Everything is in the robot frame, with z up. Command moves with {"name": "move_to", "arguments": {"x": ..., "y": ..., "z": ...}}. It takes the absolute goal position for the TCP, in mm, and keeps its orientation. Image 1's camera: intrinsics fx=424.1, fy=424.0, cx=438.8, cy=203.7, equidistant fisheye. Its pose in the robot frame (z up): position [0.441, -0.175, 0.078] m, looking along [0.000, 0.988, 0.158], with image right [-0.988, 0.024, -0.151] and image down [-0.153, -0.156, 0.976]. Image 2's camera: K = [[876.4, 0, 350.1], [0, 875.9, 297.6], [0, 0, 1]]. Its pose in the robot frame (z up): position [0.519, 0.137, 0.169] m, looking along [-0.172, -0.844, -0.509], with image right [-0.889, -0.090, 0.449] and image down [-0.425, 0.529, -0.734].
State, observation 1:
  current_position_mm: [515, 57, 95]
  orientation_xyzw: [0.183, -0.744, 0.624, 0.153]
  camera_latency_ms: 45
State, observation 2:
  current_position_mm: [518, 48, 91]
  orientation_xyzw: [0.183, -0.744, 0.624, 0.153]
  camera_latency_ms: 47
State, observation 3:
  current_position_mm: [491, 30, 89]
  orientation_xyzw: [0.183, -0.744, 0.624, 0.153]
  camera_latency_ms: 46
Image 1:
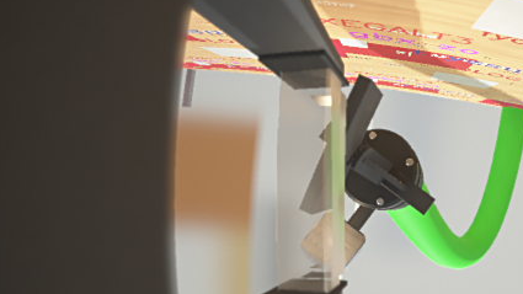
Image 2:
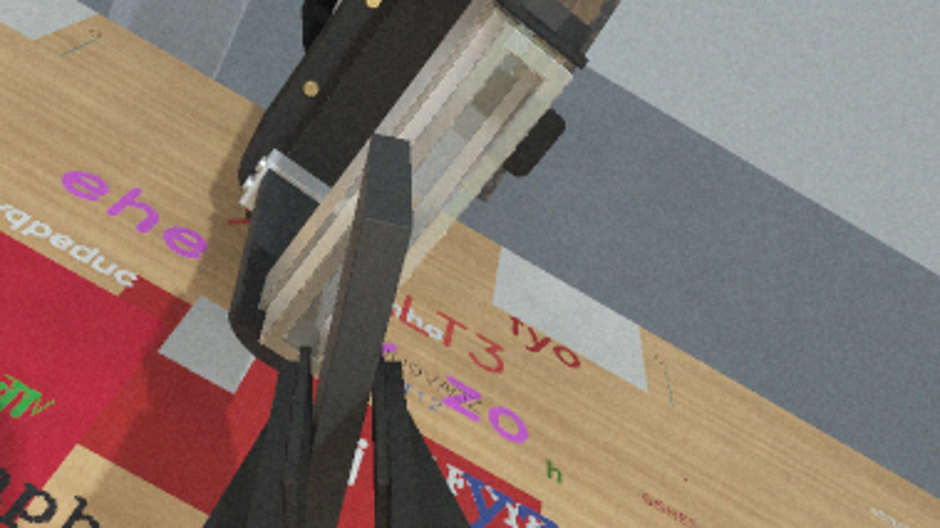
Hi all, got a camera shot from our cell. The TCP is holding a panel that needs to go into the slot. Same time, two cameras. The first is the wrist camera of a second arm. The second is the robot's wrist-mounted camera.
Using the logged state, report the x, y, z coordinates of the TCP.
[491, 30, 89]

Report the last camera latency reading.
46 ms

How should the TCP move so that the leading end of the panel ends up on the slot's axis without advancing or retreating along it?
{"name": "move_to", "arguments": {"x": 489, "y": 27, "z": 106}}

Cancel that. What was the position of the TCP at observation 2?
[518, 48, 91]
